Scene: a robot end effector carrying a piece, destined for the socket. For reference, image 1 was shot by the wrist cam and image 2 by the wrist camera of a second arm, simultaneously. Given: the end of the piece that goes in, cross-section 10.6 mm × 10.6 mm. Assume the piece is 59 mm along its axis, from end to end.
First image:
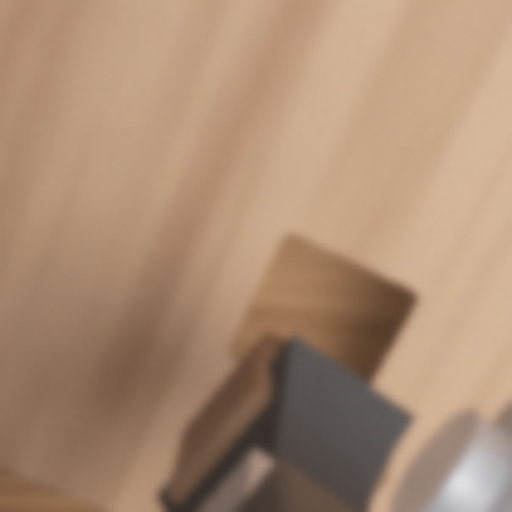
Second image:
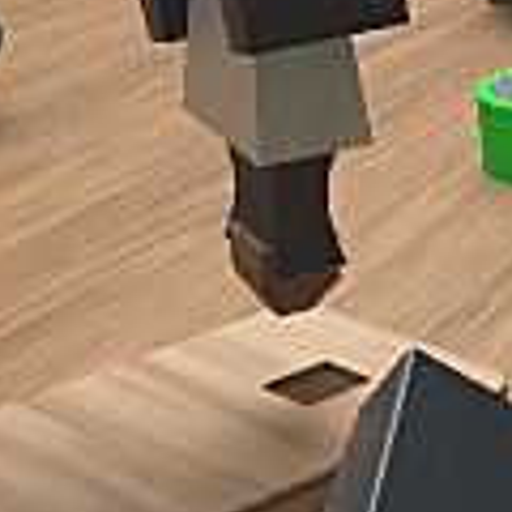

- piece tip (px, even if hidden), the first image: (295, 382)
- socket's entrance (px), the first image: (322, 326)
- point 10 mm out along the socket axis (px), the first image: (316, 394)
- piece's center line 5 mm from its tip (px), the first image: (287, 427)
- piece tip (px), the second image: (288, 306)
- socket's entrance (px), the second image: (316, 383)
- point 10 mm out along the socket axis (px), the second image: (306, 314)
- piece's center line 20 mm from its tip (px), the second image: (278, 164)
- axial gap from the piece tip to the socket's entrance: 11.6 mm
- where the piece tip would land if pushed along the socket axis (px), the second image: (300, 386)
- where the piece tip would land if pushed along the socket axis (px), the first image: (304, 303)
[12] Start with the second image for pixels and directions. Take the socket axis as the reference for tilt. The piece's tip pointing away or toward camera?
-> away
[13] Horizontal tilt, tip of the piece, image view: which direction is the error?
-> Left
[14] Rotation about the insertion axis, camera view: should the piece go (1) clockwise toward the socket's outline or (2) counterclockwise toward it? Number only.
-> 2
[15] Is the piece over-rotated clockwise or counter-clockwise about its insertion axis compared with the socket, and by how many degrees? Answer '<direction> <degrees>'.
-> clockwise 11
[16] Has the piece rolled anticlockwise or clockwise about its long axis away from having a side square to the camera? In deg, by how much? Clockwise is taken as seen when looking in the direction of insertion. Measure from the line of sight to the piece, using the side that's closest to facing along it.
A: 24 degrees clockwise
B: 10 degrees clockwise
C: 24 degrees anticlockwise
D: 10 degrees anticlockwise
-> C
